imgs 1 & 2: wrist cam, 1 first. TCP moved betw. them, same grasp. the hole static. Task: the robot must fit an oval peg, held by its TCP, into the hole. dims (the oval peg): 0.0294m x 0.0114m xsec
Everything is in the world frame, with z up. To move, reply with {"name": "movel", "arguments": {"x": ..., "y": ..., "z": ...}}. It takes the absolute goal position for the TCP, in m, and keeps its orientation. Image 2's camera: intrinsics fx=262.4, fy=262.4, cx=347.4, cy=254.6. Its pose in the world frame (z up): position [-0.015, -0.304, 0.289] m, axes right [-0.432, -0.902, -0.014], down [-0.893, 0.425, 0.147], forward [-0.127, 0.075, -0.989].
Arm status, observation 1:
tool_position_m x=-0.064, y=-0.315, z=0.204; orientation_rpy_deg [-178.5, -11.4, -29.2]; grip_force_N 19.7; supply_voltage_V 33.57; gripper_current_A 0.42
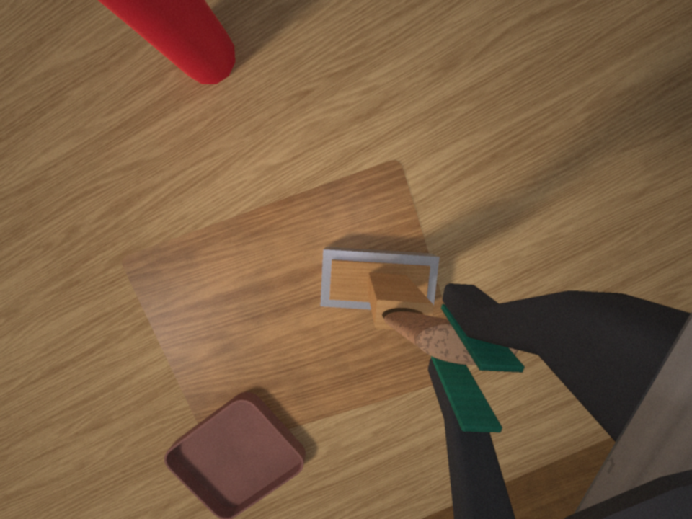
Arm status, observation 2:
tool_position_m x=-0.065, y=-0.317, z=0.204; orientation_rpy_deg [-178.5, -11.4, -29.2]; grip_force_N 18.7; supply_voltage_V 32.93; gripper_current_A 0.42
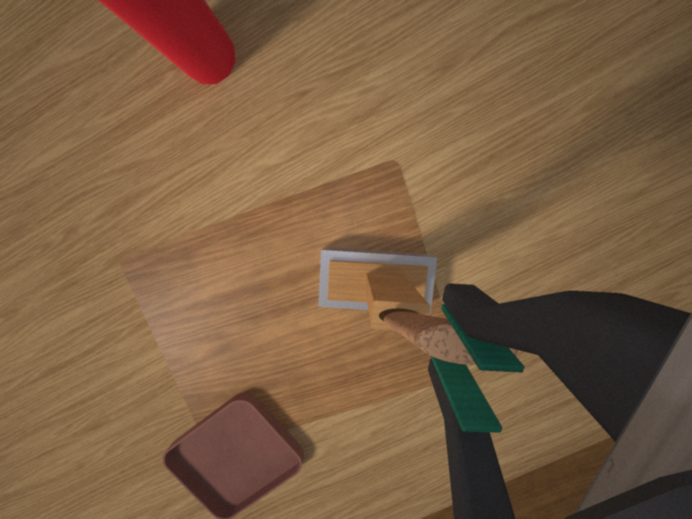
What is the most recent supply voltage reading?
32.93 V
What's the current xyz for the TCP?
x=-0.065, y=-0.317, z=0.204
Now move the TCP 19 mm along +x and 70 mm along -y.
{"name": "movel", "arguments": {"x": -0.046, "y": -0.387, "z": 0.204}}
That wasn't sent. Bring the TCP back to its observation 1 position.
{"name": "movel", "arguments": {"x": -0.064, "y": -0.315, "z": 0.204}}
